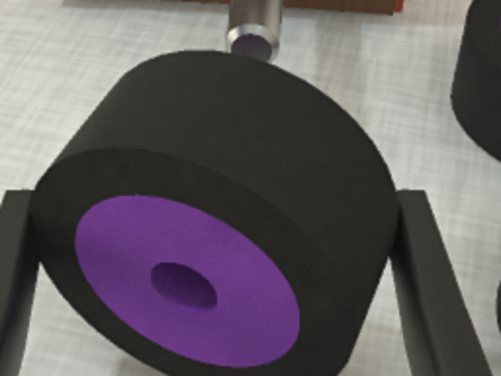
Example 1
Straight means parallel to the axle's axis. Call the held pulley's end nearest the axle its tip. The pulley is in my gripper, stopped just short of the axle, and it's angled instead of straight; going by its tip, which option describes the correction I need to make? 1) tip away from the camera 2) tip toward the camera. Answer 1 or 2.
1

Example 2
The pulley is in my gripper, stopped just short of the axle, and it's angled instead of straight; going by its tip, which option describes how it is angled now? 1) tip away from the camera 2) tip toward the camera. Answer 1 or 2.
2

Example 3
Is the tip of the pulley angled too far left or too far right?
Too far right

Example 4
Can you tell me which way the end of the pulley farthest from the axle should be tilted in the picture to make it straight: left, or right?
Right

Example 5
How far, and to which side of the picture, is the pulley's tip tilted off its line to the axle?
17.2° to the right

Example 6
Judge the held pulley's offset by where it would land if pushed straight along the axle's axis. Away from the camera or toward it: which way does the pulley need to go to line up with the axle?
toward

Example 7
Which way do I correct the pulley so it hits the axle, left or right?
left

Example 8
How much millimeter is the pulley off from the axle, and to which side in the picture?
1 mm to the right
